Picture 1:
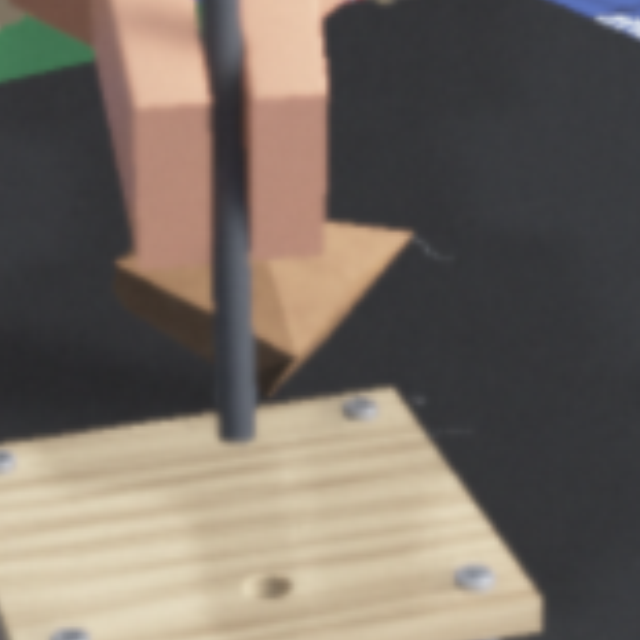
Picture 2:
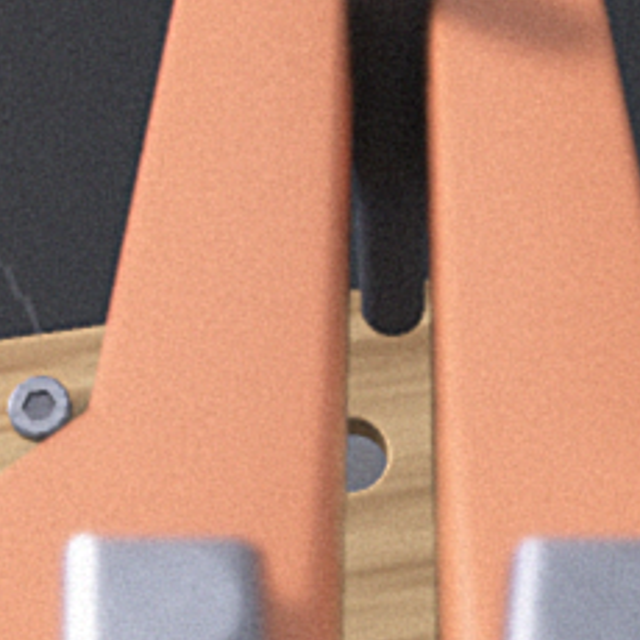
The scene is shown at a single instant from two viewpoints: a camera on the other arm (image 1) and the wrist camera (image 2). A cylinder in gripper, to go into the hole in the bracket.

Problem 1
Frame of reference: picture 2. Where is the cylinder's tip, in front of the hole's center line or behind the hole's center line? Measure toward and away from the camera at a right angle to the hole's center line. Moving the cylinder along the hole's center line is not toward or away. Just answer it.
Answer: Behind
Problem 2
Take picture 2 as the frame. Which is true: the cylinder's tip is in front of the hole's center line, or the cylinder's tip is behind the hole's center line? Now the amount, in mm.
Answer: 3 mm behind
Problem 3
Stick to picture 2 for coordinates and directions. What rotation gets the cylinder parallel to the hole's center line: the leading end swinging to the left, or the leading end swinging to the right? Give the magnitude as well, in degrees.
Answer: 0 degrees
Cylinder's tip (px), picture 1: [236, 435]
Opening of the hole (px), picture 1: [268, 586]
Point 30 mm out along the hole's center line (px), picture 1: [257, 326]
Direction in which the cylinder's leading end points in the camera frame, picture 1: [0.04, 0.90, 0.43]
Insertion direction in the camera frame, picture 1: [0.05, 0.90, 0.43]
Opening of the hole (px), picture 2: [351, 454]
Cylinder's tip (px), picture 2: [393, 305]
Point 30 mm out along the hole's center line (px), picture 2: [344, 283]
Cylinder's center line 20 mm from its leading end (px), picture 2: [390, 166]
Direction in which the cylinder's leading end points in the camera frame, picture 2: [0.01, 0.57, 0.82]
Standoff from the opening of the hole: 19 mm
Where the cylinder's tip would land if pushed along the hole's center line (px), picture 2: [392, 412]
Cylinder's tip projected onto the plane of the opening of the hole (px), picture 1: [244, 602]
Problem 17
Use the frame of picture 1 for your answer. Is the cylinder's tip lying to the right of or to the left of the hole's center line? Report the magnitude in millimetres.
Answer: 3 mm left
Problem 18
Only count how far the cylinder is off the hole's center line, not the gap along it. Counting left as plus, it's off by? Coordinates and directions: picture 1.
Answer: 3 mm
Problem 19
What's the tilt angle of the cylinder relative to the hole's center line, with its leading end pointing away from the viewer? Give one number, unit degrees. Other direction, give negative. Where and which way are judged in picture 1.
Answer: 0
